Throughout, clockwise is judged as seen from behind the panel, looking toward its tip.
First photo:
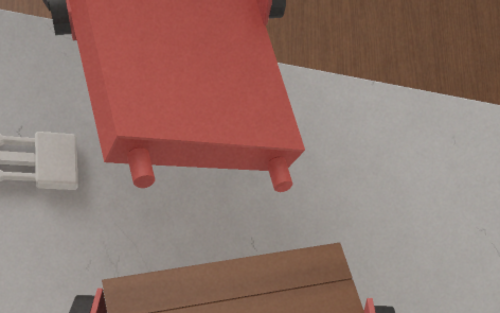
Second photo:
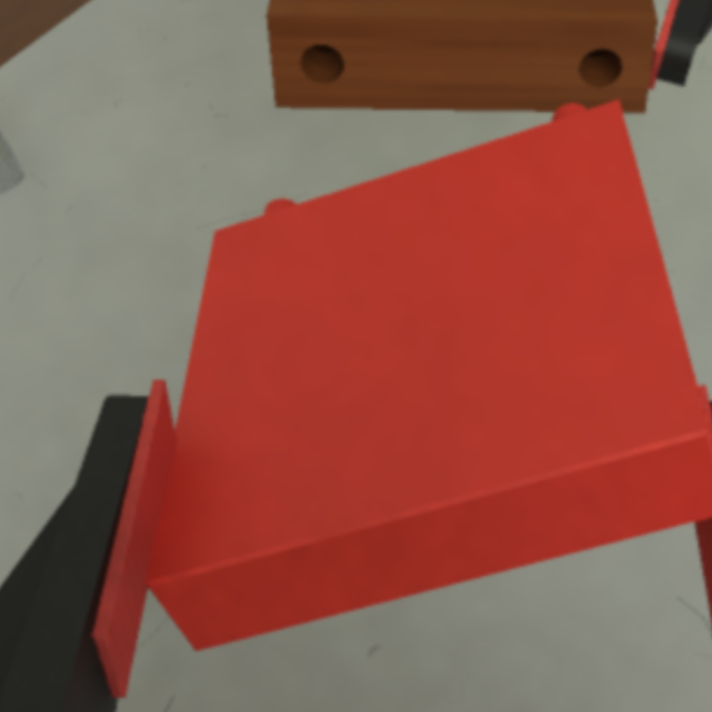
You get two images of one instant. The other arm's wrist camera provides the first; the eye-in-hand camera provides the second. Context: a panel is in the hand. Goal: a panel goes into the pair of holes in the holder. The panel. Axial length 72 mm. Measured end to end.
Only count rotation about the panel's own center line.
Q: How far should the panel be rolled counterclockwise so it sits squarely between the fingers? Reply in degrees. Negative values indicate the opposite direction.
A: -20
